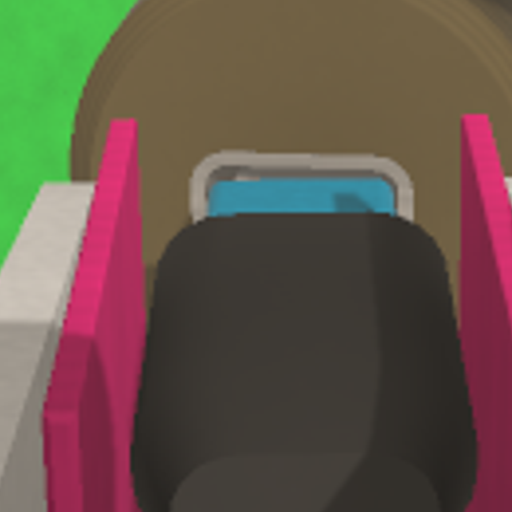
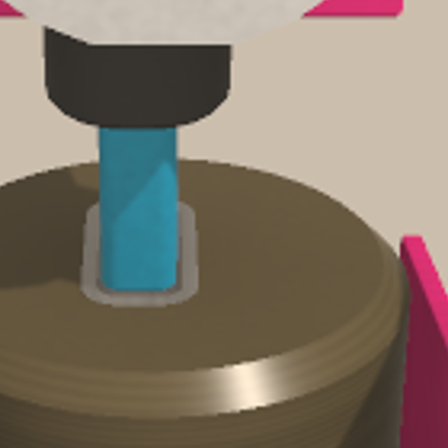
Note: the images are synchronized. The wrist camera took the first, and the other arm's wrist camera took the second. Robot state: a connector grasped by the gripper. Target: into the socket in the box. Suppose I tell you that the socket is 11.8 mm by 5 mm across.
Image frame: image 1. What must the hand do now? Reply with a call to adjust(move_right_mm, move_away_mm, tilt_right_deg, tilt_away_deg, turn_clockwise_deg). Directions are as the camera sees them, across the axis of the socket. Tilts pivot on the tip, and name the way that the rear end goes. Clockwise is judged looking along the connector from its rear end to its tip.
adjust(-0.1, 0.0, -7, 2, 0)

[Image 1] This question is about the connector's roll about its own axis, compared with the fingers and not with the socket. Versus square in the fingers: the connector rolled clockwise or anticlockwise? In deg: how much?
0°
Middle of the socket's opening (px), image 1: (301, 205)
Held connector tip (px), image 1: (300, 211)
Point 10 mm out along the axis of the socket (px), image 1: (279, 270)
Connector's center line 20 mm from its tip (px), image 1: (302, 354)
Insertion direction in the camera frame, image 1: [0.10, -0.34, 0.93]
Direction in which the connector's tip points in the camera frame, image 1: [-0.03, -0.34, 0.94]
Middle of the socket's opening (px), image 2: (140, 249)
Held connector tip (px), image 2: (139, 237)
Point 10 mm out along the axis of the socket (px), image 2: (139, 93)
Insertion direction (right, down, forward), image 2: [0.00, 0.89, 0.46]
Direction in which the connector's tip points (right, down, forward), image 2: [0.00, 0.82, 0.57]
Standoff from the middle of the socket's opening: 1 mm
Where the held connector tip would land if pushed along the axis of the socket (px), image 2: (139, 249)
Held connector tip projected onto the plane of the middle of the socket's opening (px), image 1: (302, 206)

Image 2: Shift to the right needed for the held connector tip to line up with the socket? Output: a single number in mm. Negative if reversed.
0
